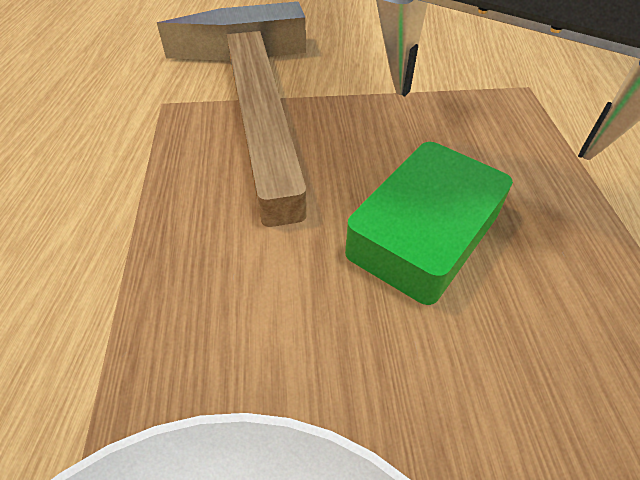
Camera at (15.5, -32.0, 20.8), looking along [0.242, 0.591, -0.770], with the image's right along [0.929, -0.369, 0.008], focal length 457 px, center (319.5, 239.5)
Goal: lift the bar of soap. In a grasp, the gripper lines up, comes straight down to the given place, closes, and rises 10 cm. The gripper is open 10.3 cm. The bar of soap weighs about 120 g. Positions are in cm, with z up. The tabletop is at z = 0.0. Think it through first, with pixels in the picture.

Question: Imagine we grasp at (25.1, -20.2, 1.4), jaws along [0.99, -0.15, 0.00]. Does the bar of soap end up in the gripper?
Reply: Open fingertips: (307, 281) and (492, 247)
Their height above the table: 1.4 cm
Way in: clear.
The fingers overlap it by 1.3 cm from their tips.
They meet a corner or a slope.
That's too steep for friction to hold.
Answer: No.
